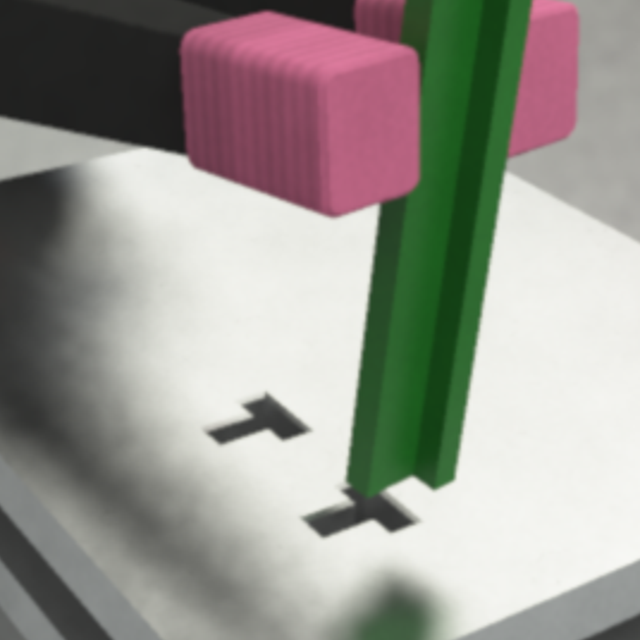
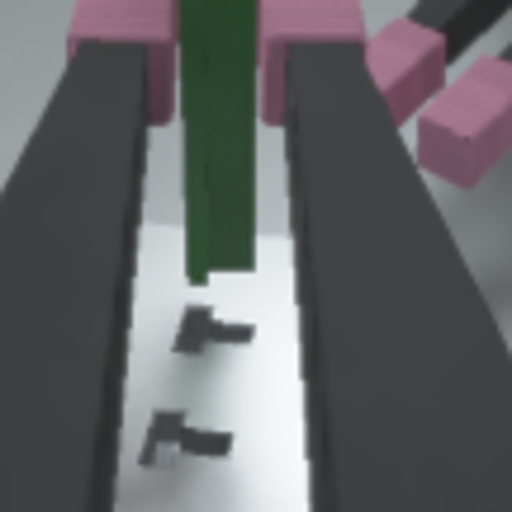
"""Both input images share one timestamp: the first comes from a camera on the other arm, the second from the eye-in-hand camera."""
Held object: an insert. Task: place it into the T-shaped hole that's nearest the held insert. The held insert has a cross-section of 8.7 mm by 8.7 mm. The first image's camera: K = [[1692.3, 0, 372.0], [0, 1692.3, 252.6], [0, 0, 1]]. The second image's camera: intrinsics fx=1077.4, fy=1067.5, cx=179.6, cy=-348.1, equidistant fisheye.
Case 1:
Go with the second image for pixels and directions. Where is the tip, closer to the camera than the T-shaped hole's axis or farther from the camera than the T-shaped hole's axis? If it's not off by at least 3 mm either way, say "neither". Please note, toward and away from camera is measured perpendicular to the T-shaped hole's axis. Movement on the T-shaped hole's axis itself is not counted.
Farther

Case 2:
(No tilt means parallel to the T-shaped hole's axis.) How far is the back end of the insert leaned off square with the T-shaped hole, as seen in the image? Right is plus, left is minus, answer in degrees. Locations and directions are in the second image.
-2.1°

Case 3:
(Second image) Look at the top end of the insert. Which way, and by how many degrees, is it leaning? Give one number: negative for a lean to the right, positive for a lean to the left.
+2.1°
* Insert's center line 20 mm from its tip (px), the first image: (415, 288)

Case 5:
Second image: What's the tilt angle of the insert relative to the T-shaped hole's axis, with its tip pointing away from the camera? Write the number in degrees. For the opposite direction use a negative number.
-4.8
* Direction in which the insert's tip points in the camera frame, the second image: [0.03, 1.00, 0.07]
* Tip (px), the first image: (389, 474)
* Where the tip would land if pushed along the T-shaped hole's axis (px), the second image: (220, 304)
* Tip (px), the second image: (221, 265)
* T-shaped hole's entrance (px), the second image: (216, 331)
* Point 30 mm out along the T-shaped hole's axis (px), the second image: (222, 151)
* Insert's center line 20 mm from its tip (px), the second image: (220, 137)
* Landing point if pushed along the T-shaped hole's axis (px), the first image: (387, 538)
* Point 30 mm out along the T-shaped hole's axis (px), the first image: (360, 234)
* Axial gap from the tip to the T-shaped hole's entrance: 7.2 mm
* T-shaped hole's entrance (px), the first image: (353, 512)
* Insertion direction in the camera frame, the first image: [-0.03, 0.90, 0.44]

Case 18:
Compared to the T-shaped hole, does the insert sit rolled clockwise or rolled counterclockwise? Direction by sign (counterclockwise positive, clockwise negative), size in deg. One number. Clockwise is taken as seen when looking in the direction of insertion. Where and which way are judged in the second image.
8.7

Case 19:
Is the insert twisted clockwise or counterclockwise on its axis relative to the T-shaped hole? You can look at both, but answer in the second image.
Counterclockwise
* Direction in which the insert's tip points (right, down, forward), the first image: [-0.11, 0.88, 0.47]

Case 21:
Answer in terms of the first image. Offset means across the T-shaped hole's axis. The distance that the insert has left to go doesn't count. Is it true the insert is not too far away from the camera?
Yes

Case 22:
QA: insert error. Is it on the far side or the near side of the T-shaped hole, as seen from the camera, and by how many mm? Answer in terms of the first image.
Near side, 4.1 mm
